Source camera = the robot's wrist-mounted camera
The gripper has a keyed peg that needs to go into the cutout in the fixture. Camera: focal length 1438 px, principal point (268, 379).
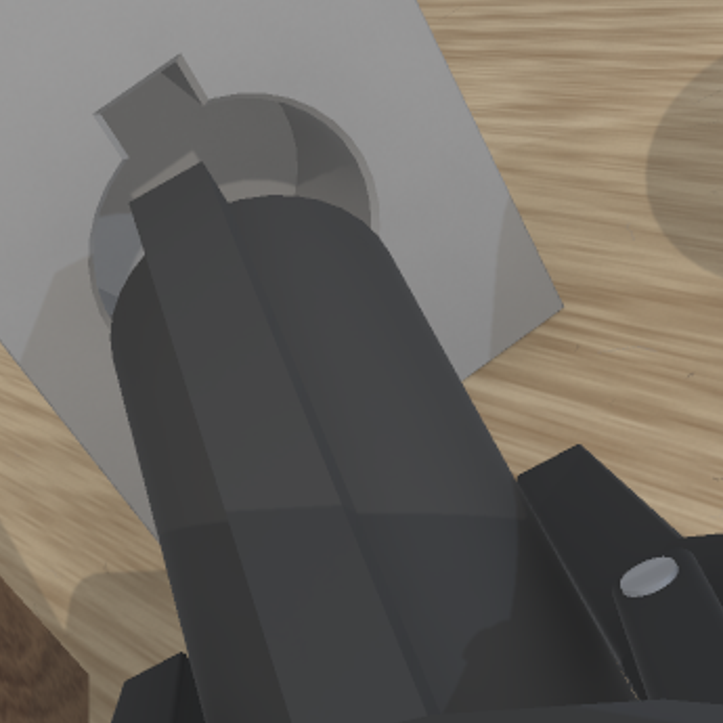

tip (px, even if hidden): (256, 319)
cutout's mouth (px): (239, 245)
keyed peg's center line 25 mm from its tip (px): (302, 435)
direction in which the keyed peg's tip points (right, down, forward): [-0.23, -0.61, 0.76]
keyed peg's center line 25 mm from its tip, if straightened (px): (327, 397)
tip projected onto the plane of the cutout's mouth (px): (224, 285)

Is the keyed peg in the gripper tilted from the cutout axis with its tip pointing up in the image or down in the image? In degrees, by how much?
up, 12°

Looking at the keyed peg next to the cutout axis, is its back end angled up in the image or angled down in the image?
down

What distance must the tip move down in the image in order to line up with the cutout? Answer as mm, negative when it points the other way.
-6

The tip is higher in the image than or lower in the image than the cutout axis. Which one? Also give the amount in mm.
lower, 6 mm

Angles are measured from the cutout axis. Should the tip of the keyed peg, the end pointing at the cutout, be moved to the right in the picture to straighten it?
No

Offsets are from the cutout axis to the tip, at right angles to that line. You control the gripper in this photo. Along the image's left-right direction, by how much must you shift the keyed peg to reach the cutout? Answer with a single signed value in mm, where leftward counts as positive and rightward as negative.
-2 mm

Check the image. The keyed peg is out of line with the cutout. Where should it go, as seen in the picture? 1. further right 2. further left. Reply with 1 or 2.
1
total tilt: 14°
